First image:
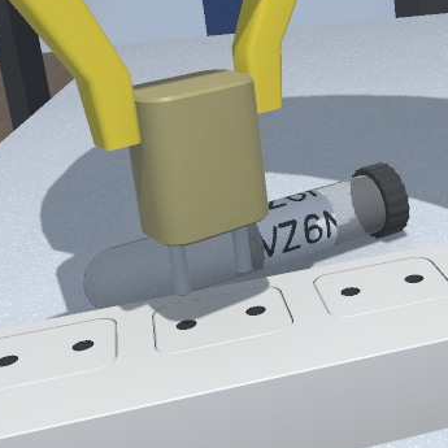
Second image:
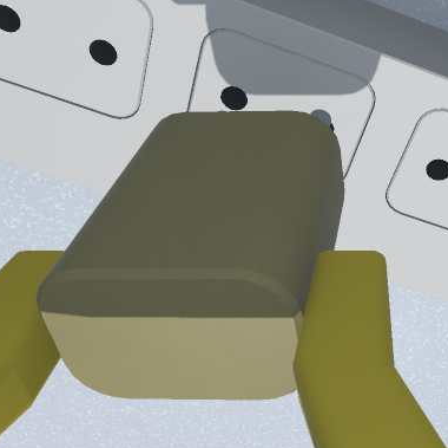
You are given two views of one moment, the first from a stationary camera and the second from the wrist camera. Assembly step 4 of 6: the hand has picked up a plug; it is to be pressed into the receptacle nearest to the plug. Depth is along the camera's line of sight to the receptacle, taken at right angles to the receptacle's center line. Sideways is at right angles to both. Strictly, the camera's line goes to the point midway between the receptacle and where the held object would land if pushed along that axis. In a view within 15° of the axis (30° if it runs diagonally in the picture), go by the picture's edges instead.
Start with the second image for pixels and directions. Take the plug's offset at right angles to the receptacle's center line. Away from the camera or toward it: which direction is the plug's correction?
Away from the camera.
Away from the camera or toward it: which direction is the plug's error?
Toward the camera.
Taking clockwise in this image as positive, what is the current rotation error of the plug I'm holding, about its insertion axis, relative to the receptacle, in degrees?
-23°
